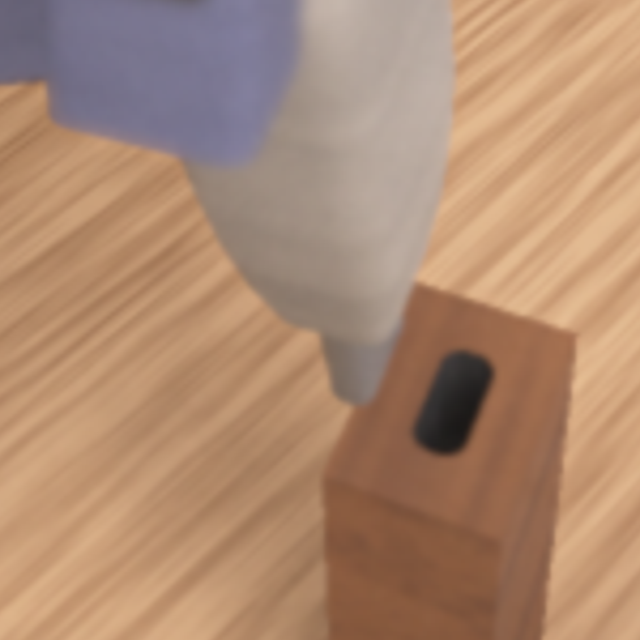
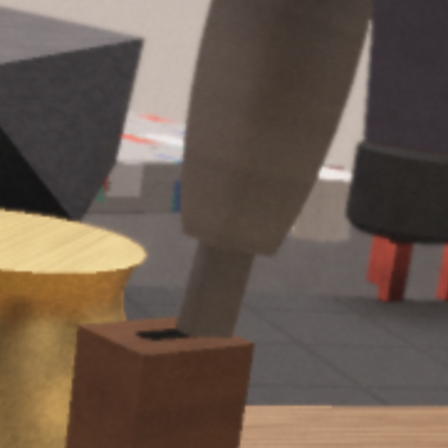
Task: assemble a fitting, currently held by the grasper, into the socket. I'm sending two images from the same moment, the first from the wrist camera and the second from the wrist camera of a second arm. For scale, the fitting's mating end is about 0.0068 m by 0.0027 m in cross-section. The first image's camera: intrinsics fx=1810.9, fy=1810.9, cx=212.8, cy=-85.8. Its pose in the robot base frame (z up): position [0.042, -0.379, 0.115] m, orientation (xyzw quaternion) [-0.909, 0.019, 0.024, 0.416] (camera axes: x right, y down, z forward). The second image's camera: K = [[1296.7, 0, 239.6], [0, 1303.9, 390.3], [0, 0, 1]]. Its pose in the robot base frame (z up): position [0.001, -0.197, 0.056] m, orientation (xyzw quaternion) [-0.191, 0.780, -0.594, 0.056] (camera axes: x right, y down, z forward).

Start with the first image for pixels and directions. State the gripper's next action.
Tilt the fitting's rear end 5° right and 6° farther from the camera, pivoting on its tip. Shift the fitting 5.1 mm right and 1.8 mm closer to the camera. Then slide it straight in.
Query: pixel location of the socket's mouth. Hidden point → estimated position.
[453, 402]
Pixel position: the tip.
[367, 356]
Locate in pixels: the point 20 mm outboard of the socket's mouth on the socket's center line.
[464, 179]
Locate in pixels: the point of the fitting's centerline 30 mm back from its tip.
[307, 39]
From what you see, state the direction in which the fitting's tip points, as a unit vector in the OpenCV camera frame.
[0.16, 0.68, 0.72]
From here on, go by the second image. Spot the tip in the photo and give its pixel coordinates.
[204, 333]
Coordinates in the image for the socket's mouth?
[167, 334]
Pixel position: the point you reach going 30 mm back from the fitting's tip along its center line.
[285, 32]
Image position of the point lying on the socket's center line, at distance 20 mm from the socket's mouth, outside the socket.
[192, 139]
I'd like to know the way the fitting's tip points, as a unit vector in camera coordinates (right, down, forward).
[-0.26, 0.94, 0.23]
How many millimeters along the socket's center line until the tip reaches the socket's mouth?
1.7 mm
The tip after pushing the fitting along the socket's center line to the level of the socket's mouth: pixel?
[201, 349]
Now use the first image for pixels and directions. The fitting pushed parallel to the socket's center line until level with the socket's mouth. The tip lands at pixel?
[368, 372]
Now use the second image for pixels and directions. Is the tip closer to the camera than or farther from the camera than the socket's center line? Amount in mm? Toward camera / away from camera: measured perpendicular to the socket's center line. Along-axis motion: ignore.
Closer, 4.0 mm
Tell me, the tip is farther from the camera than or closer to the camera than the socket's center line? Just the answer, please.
Closer
